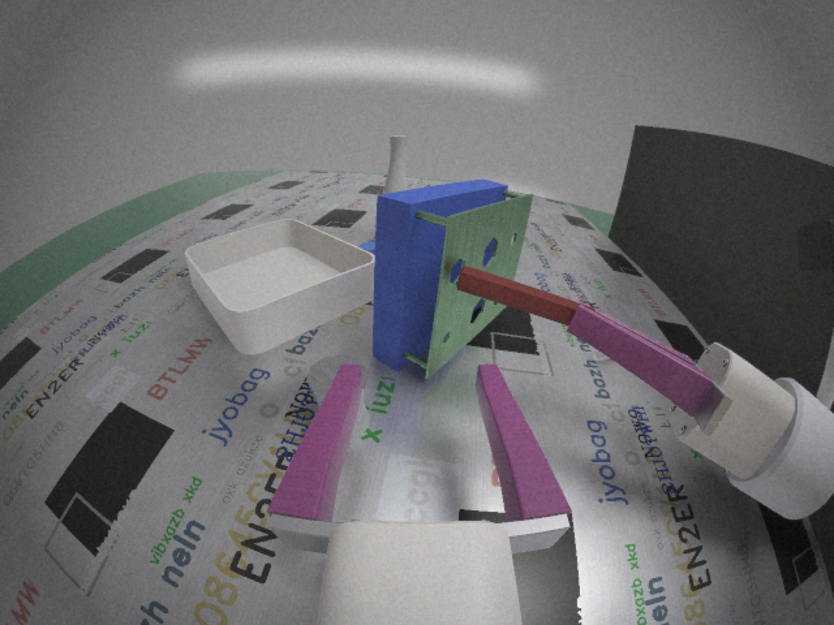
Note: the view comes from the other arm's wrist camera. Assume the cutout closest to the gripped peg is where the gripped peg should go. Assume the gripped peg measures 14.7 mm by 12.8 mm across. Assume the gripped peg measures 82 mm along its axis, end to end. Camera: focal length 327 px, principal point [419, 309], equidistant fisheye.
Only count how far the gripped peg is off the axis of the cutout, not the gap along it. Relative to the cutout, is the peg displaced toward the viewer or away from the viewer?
Toward the viewer

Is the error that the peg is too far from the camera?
No

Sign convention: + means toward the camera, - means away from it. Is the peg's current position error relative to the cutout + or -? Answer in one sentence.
The error is +.

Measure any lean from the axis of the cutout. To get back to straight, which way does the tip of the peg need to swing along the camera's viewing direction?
Away from the camera

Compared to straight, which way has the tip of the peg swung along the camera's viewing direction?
Toward the camera

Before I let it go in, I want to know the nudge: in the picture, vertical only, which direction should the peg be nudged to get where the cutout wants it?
Up

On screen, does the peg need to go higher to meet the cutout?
Yes

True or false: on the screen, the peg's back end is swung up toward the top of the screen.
True

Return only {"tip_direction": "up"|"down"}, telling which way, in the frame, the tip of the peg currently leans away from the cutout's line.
{"tip_direction": "down"}

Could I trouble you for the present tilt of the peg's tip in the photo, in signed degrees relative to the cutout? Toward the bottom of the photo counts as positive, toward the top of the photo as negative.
+5°
